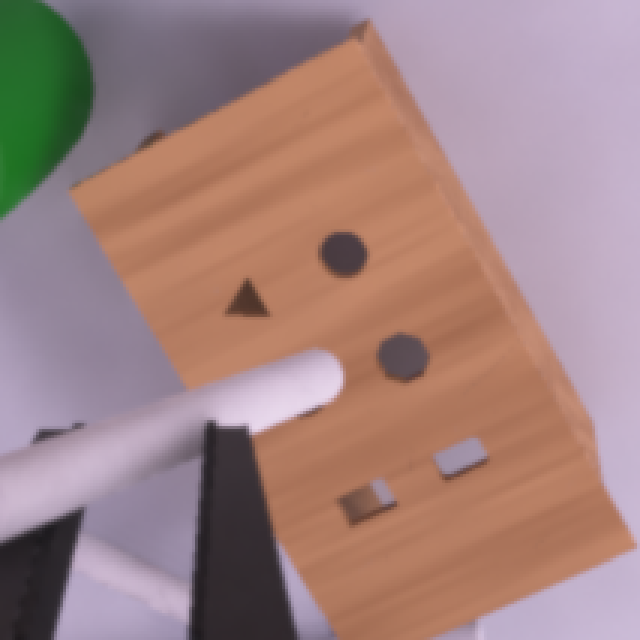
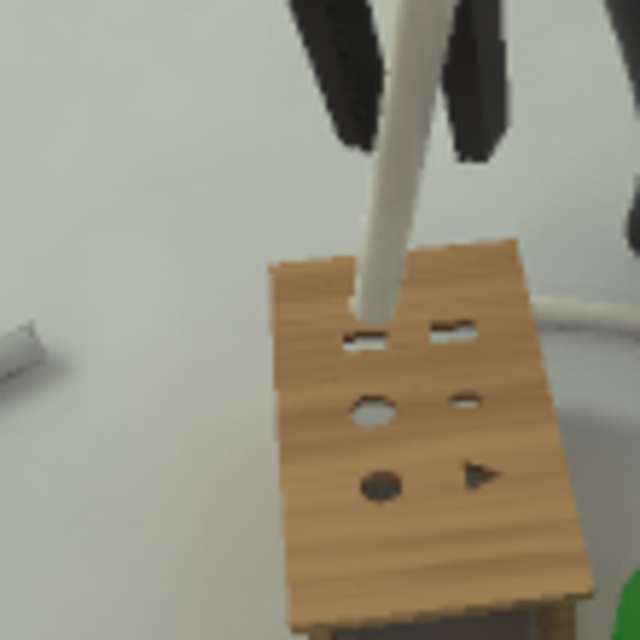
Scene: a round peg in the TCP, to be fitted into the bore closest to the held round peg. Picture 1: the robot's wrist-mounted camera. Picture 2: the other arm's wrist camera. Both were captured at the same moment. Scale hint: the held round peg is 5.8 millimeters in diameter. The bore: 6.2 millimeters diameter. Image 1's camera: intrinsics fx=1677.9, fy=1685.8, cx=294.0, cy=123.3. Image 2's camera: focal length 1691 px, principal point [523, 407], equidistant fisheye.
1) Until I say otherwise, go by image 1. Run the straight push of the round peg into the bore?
Not yet. Tilt the round peg's tail end 18° right and 11° away from the camera, pivoting on its tip. Shift the round peg 2.6 mm towards the camera. Then slide it straight in.
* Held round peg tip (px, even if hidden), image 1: [319, 375]
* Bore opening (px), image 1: [343, 255]
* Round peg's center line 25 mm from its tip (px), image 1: [226, 411]
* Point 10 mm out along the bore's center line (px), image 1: [336, 282]
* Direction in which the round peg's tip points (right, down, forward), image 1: [0.37, 0.00, 0.93]
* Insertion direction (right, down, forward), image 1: [0.10, -0.26, 0.96]
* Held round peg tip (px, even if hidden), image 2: [374, 309]
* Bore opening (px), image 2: [381, 486]
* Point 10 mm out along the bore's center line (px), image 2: [376, 437]
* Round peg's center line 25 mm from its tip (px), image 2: [390, 207]
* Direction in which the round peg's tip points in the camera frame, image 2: [-0.16, 0.43, 0.89]
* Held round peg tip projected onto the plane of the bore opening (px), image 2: [389, 474]
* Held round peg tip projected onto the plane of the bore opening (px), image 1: [341, 274]
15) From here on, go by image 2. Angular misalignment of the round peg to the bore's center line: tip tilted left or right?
Left
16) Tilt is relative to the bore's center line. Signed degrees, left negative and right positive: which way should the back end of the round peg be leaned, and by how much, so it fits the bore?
-7°
